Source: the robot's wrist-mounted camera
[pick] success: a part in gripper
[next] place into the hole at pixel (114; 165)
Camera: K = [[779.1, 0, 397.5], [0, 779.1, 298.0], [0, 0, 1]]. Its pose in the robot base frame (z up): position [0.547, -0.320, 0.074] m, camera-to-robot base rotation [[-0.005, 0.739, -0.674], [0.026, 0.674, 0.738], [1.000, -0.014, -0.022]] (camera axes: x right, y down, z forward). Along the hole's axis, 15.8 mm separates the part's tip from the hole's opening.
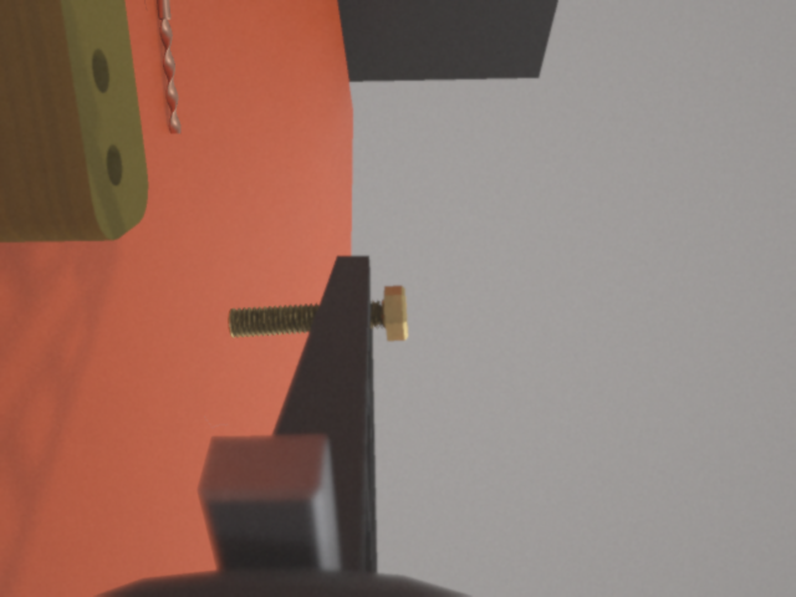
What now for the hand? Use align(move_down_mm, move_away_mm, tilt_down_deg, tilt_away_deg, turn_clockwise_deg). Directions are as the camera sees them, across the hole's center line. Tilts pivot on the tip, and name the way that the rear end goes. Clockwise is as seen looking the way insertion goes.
align(-29.1, -15.2, 3, 0, 0)
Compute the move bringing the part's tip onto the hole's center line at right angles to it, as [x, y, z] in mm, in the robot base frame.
[-9.1, -31.5, 0.0]
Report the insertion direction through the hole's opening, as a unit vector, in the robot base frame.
[0.00, 0.00, -1.00]
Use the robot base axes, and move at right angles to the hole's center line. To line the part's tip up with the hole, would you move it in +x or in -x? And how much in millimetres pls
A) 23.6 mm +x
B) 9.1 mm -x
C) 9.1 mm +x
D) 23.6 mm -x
B
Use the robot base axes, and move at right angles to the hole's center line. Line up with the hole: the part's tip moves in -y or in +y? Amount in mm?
31.5 mm -y
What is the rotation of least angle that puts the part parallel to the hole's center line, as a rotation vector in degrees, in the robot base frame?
[-2, 2, 0]
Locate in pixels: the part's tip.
(231, 323)
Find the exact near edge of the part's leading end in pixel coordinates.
(227, 324)
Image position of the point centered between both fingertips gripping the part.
(355, 293)
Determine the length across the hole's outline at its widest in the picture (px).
42
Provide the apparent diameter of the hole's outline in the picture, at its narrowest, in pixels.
15
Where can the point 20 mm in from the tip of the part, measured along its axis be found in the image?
(333, 316)
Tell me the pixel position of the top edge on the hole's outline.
(113, 144)
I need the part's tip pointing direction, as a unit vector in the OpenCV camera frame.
[-1.00, 0.06, 0.03]
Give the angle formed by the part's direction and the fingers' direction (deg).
91
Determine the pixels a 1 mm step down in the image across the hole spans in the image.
5.9
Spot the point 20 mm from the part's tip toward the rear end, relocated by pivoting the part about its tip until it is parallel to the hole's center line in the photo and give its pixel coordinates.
(334, 321)
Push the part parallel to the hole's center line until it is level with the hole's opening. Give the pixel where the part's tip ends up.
(150, 324)
